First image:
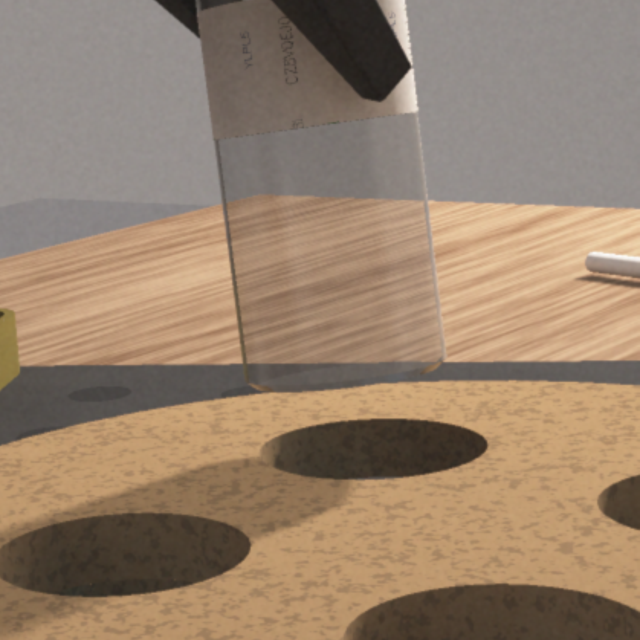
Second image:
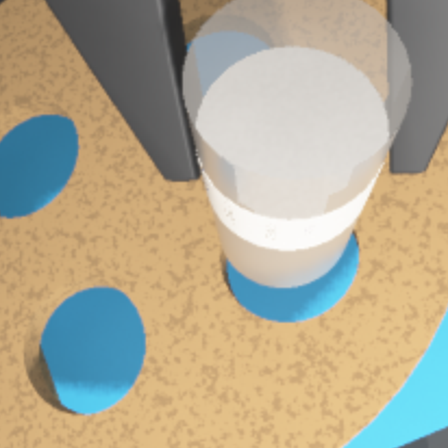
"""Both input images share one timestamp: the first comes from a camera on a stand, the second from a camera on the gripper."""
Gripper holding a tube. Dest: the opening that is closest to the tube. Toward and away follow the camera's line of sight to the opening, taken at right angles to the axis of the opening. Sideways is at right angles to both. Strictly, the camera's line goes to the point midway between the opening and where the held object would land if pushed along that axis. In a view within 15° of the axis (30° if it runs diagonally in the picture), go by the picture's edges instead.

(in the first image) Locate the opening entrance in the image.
[372, 447]
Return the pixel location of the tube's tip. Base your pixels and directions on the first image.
[345, 376]
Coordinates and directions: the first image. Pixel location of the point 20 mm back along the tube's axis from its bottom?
[324, 207]
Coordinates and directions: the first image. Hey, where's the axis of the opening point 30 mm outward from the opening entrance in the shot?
[359, 198]
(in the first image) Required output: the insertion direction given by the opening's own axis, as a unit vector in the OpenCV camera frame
[0.09, 0.97, 0.21]
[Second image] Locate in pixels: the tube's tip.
[283, 225]
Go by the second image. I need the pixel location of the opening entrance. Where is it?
[289, 253]
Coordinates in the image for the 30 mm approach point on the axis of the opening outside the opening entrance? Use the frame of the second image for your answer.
[269, 209]
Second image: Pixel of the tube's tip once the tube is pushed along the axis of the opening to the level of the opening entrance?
[289, 237]
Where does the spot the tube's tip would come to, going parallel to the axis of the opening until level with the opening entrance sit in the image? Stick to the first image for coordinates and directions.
[349, 452]
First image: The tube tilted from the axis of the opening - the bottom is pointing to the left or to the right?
right
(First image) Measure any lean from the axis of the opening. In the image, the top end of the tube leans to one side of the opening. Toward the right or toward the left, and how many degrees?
Toward the left, 4°
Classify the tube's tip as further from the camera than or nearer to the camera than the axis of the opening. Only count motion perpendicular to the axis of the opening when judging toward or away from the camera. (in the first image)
nearer
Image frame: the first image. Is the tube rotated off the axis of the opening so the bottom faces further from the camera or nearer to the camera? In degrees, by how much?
6° nearer
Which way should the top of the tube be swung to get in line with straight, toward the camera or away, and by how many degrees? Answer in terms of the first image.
Toward the camera, 6°
